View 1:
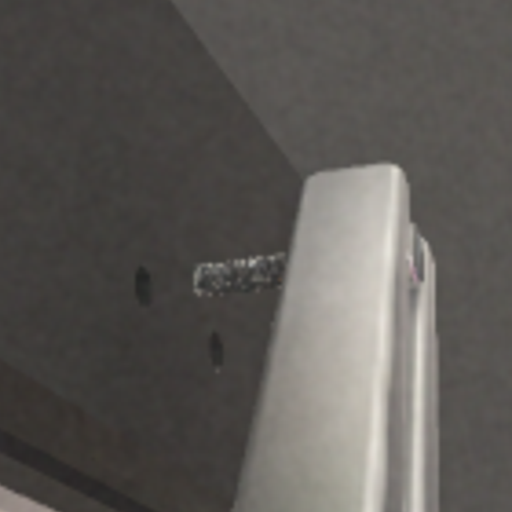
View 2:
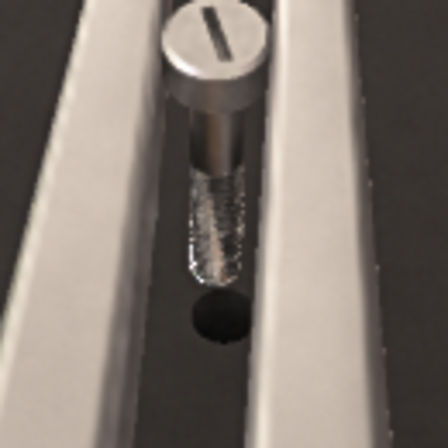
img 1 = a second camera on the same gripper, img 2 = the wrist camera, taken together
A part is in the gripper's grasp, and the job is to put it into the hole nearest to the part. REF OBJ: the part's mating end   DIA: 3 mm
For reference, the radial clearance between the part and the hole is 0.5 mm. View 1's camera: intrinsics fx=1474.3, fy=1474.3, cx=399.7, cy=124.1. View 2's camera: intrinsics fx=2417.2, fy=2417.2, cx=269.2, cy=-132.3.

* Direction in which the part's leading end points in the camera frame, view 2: [-0.02, 0.71, 0.70]
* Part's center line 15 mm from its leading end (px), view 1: (362, 260)
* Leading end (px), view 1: (198, 281)

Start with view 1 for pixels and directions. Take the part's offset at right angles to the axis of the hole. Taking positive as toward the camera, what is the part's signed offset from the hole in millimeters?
+0.6 mm

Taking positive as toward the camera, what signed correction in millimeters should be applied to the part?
-0.6 mm
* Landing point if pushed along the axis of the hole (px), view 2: (216, 321)

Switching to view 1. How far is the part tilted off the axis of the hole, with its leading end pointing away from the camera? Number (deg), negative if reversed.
0

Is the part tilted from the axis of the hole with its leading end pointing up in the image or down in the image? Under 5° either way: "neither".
neither
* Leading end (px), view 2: (216, 266)
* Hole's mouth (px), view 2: (224, 315)

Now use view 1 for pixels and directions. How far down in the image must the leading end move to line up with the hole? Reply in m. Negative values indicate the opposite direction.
0.0000
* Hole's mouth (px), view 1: (143, 287)
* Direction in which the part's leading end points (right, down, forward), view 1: [-0.97, 0.14, 0.19]
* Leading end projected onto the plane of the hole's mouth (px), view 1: (141, 288)
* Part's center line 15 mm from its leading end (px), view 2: (216, 96)
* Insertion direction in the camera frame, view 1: [-0.97, 0.14, 0.19]
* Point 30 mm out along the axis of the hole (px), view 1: (471, 246)
